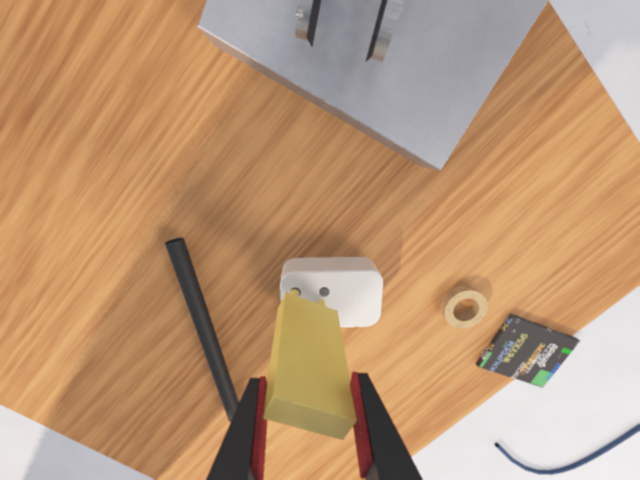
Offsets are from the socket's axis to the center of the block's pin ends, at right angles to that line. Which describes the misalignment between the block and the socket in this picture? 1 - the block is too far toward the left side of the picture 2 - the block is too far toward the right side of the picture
1

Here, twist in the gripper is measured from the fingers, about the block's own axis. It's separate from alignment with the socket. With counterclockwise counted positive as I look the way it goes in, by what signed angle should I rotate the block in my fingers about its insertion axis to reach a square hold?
24°

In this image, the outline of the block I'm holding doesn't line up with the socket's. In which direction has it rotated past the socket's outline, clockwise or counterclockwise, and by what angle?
Clockwise, 24°.

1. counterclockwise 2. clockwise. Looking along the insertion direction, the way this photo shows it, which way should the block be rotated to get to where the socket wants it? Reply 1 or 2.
1

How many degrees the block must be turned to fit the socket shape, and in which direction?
24° counterclockwise

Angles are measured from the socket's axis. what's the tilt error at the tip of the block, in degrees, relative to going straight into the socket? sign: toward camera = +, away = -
+3°

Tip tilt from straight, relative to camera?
3° toward the camera.

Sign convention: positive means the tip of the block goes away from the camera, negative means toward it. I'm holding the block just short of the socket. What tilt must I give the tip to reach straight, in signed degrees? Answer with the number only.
3

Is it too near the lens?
No

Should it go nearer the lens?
Yes
